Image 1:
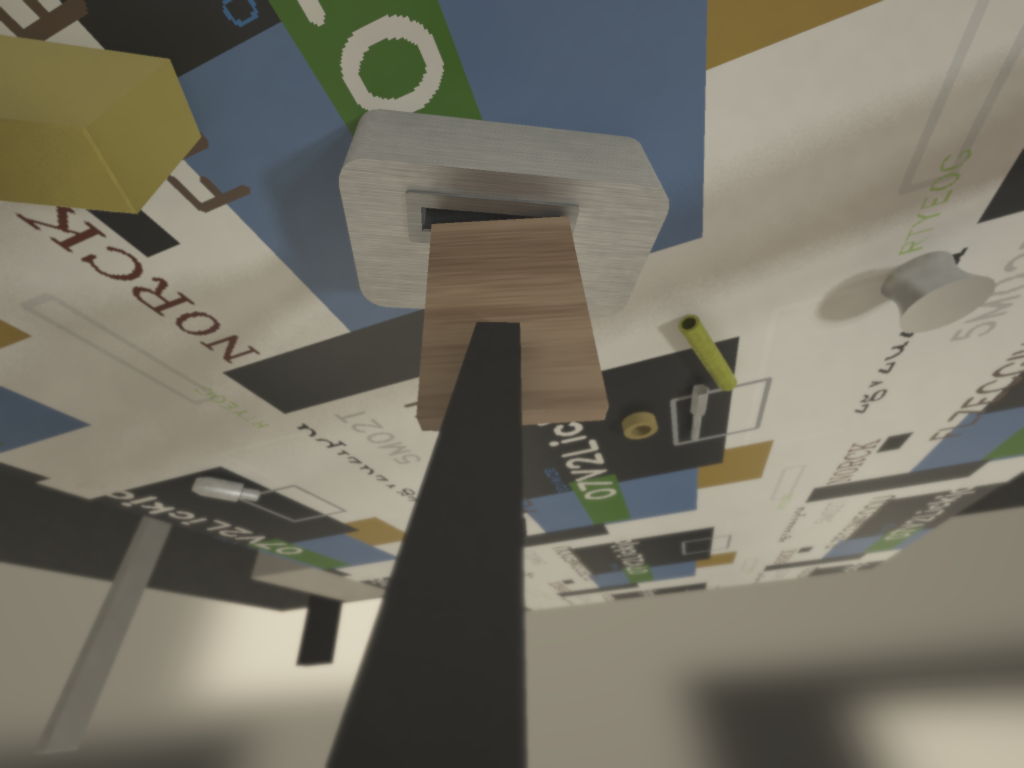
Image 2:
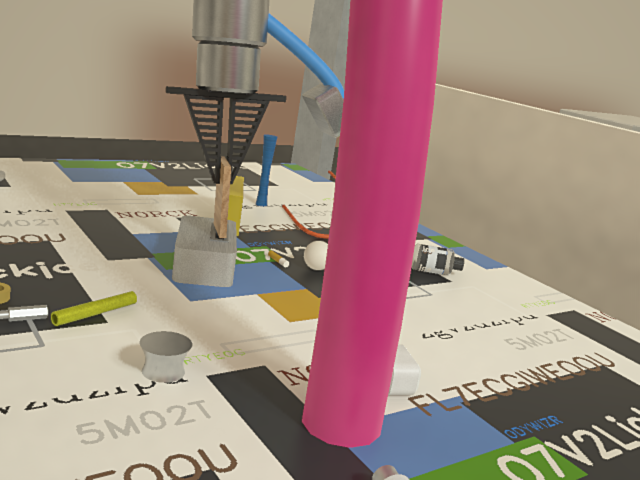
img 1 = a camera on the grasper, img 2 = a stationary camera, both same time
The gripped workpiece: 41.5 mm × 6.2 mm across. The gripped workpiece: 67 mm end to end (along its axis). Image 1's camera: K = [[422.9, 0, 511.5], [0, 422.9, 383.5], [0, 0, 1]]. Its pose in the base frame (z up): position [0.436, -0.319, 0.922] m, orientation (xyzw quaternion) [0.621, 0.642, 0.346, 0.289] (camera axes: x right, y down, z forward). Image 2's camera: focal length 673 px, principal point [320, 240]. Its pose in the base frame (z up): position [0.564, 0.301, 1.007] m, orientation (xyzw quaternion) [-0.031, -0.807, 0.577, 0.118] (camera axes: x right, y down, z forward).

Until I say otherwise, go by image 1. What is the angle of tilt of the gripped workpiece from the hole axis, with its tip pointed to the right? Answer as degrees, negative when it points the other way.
0
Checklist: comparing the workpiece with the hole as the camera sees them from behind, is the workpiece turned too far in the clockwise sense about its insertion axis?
No
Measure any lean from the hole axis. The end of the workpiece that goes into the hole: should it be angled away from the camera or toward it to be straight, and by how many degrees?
Away from the camera, 3°
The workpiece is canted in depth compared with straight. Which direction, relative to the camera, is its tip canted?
Toward the camera
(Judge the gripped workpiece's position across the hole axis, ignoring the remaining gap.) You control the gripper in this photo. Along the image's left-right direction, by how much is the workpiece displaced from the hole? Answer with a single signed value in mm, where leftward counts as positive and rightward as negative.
-2.3 mm
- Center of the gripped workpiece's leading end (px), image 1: [500, 228]
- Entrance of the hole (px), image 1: [492, 225]
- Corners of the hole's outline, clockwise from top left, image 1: [422, 208], [561, 220], [556, 240], [423, 229]
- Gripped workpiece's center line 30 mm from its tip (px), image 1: [505, 298]
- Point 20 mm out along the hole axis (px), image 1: [494, 265]
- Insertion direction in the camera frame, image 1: [-0.06, -0.80, 0.59]
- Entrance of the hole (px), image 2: [219, 231]
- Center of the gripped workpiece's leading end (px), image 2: [219, 230]
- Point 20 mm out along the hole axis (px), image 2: [222, 211]
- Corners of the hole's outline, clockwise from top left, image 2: [216, 224], [223, 225], [223, 239], [215, 238]
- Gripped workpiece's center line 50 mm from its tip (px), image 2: [223, 179]
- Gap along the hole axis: 0.0015 m
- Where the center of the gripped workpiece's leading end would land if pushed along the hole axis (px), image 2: [219, 232]
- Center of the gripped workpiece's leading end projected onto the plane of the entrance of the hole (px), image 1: [500, 225]
